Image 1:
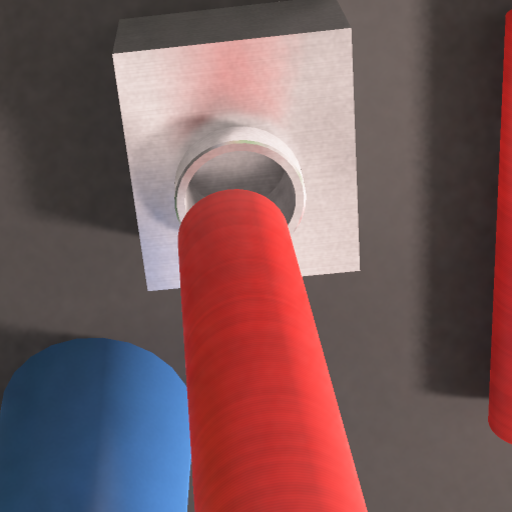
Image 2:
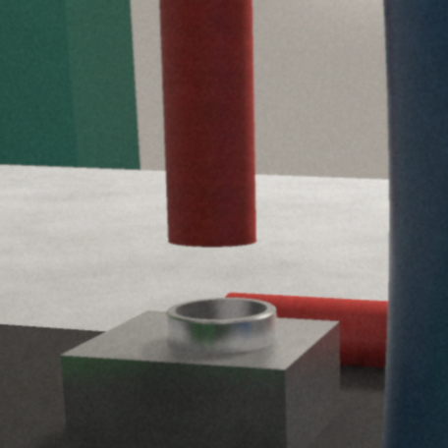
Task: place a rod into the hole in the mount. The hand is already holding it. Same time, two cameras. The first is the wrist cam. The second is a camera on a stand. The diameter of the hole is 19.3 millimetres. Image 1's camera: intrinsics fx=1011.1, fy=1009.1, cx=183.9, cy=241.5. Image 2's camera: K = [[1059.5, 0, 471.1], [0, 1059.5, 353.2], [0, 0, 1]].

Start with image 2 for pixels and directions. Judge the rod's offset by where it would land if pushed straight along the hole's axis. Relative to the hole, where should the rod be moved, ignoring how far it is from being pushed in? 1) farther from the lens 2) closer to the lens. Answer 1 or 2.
1

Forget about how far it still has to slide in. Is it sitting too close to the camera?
Yes

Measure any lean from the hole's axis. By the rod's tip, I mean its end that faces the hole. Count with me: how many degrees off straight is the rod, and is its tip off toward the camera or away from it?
2 degrees, toward the camera.

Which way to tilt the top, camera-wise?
Toward the camera.

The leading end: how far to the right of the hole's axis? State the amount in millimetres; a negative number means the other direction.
-1

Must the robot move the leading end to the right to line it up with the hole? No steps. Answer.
yes

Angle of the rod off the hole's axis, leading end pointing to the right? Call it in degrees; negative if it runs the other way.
-1
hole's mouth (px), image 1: x=240, y=202
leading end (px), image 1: x=233, y=239
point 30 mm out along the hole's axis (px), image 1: x=250, y=289
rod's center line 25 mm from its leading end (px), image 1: x=247, y=323
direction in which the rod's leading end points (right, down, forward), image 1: [-0.04, -0.47, 0.88]
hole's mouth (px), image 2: x=221, y=308
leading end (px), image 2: x=212, y=241
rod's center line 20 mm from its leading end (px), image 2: x=210, y=143
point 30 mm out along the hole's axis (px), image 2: x=215, y=166
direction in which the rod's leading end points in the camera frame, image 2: [-0.03, 0.97, 0.23]
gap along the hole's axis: 15 mm
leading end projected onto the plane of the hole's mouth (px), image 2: x=215, y=310
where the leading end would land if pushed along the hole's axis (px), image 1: x=229, y=200
